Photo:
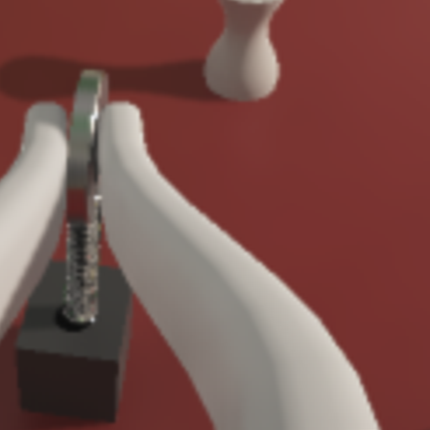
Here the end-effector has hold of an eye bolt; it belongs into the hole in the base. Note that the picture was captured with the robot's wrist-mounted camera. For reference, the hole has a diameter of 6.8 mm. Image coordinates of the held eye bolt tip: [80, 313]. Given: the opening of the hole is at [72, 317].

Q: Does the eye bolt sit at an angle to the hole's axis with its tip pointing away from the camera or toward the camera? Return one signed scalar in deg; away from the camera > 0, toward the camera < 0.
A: -10

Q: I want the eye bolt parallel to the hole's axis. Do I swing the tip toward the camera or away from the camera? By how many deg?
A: away, 10°

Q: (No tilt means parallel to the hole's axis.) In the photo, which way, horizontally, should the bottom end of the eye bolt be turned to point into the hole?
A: Right

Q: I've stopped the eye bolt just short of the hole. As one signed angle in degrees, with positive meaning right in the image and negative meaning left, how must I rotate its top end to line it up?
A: -2°

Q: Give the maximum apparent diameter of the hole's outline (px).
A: 36 px

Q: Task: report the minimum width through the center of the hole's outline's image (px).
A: 27 px

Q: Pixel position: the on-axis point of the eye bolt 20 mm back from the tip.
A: [84, 227]

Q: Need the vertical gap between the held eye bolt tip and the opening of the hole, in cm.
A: 0.1 cm

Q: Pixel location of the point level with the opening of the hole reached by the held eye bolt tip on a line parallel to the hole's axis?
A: [80, 316]

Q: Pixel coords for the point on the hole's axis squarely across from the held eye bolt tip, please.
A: [72, 315]

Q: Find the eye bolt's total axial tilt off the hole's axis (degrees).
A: 11°
